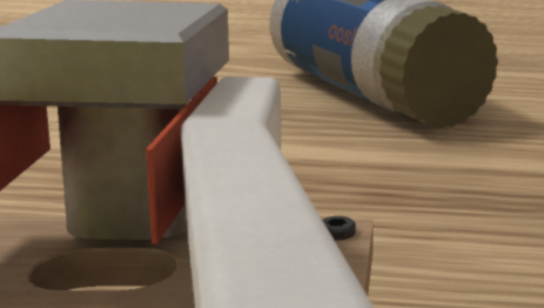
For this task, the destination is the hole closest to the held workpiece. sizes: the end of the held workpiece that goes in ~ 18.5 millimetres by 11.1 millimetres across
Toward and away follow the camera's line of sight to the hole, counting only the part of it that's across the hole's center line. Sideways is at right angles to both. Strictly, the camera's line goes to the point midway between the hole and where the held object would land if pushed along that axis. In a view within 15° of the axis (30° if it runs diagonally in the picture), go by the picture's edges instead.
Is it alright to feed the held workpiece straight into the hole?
No. Shift the held workpiece 4 mm left and 10 mm towards the camera. Then guide it straight in.
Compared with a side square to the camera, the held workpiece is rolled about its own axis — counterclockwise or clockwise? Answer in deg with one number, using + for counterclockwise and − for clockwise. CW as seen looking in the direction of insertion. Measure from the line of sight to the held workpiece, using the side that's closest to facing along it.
-19
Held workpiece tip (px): (130, 224)
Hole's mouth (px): (104, 268)
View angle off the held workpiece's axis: 68°
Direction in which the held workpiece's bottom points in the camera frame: [-0.04, 0.97, 0.24]
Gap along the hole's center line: 2 mm
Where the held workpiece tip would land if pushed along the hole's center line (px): (131, 235)
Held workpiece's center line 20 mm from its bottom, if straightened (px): (122, 101)
